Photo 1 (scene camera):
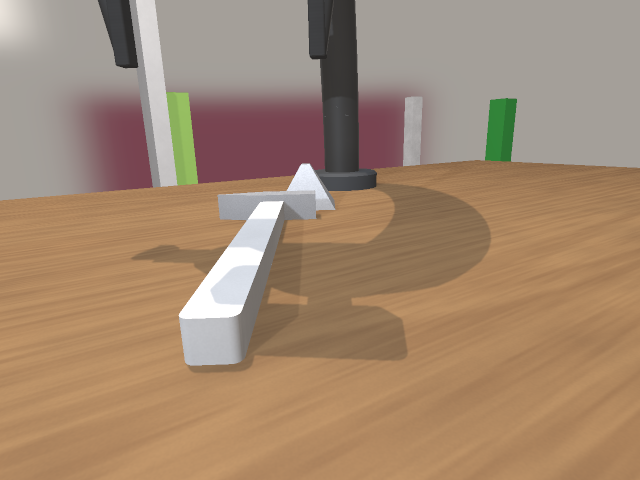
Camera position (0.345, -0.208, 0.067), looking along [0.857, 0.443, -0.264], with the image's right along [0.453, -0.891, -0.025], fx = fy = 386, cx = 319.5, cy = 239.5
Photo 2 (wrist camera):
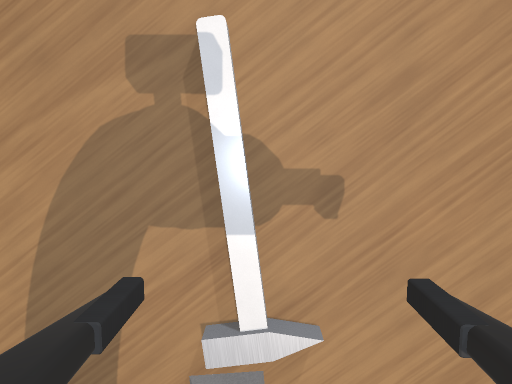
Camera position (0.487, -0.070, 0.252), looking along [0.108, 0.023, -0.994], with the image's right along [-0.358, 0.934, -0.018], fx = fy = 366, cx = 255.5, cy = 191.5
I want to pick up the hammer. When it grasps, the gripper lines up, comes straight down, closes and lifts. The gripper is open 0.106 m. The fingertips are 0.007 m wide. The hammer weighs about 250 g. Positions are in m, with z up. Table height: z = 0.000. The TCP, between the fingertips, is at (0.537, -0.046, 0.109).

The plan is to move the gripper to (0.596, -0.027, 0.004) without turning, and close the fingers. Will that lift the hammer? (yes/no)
yes

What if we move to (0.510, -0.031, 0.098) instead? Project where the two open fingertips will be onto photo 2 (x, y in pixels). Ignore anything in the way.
(204, 235) and (454, 236)

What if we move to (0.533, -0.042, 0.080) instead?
(172, 262) and (392, 263)

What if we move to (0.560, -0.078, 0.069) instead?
(95, 277) and (300, 278)
